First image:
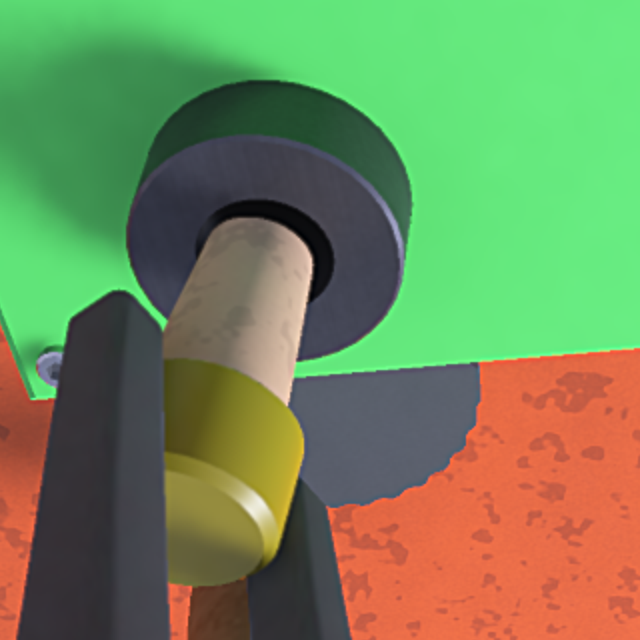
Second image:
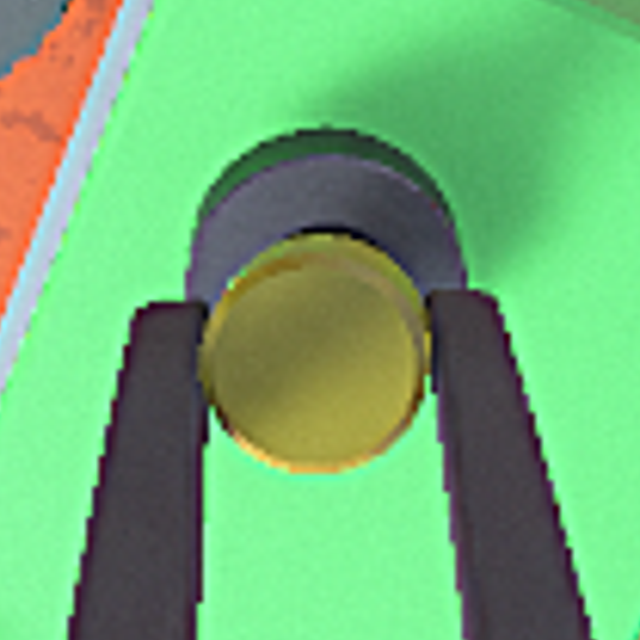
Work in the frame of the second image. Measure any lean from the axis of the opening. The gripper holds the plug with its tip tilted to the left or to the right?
The tip is tilted to the right.
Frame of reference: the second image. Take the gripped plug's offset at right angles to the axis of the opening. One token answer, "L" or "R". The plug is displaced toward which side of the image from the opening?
R
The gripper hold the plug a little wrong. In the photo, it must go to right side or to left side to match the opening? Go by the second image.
Left side
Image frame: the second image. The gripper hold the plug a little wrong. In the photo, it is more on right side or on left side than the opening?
Right side
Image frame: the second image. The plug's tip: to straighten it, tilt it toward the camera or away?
Toward, by 10°.
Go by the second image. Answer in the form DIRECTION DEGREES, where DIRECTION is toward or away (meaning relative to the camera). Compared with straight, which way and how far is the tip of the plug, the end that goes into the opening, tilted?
away 10
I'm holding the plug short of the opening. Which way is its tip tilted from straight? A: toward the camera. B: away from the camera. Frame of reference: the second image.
B
